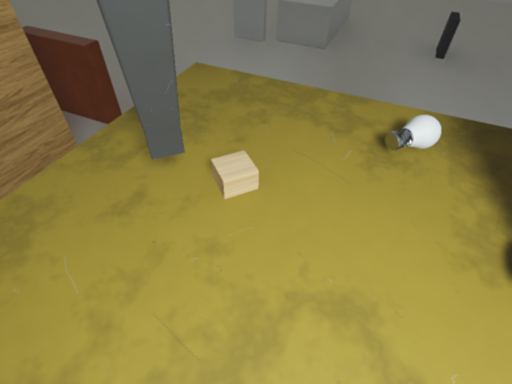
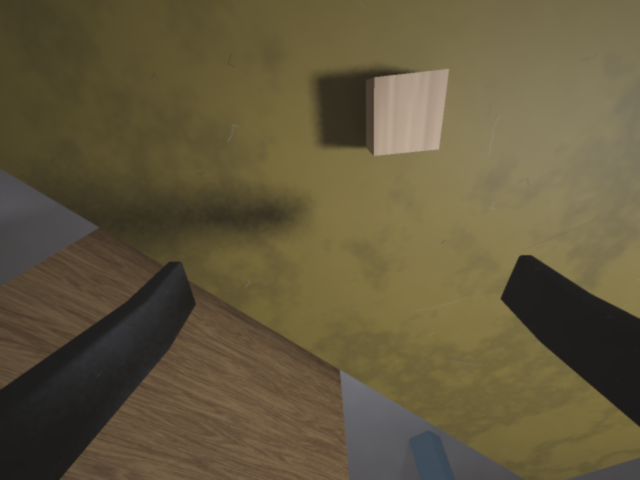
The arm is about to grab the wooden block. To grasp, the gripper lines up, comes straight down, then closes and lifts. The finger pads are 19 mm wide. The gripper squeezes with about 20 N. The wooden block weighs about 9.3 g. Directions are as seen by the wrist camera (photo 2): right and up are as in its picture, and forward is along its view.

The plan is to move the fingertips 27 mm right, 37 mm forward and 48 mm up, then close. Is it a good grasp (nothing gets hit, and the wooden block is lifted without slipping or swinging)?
No

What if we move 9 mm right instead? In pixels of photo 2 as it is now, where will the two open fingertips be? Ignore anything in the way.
(215, 284) and (534, 278)

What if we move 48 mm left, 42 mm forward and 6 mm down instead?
(138, 282) and (352, 278)
